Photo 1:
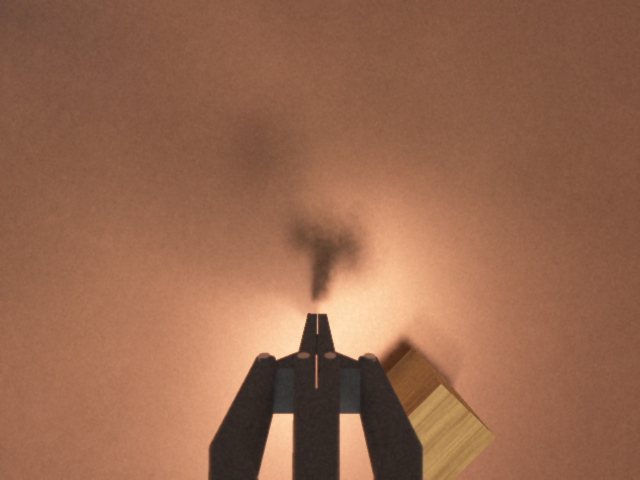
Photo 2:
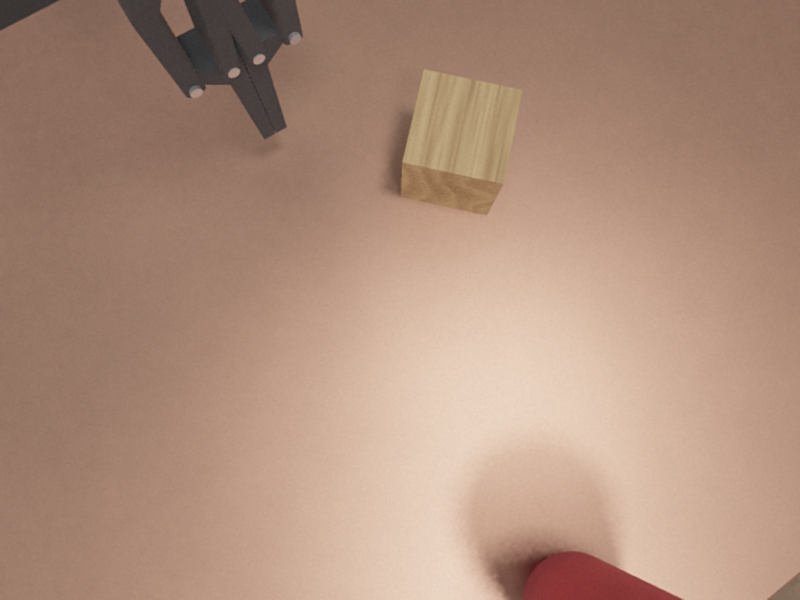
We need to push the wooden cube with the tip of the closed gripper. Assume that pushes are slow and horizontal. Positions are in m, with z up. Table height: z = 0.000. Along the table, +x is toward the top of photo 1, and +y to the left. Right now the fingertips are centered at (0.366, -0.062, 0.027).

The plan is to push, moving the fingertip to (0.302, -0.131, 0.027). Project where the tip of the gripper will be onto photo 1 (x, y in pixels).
(426, 427)

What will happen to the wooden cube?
It slides, and turns counterclockwise by about 40° (seen from above).
